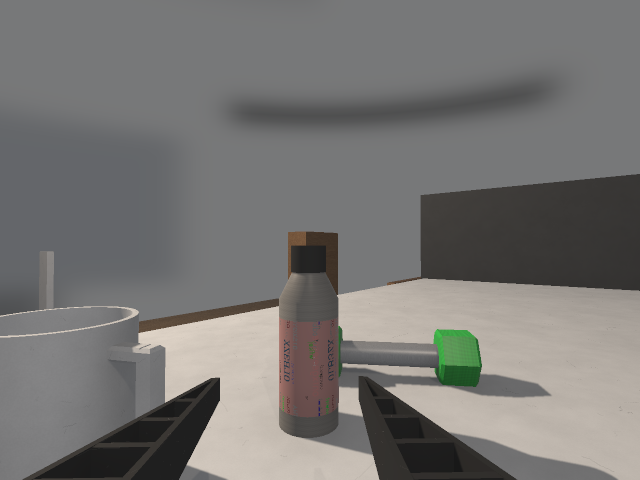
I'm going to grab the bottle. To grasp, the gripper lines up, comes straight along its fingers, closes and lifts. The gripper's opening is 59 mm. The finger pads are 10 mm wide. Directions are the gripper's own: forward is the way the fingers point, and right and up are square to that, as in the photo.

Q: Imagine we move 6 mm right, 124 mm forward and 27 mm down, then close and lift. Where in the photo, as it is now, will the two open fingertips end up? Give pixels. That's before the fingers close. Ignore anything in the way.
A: (270, 358) and (345, 357)

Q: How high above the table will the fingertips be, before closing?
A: 52 mm

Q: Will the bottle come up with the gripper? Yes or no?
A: Yes

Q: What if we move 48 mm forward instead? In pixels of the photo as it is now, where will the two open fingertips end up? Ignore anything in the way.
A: (242, 353) and (347, 353)

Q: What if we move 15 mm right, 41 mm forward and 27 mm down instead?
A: (267, 408) and (375, 407)
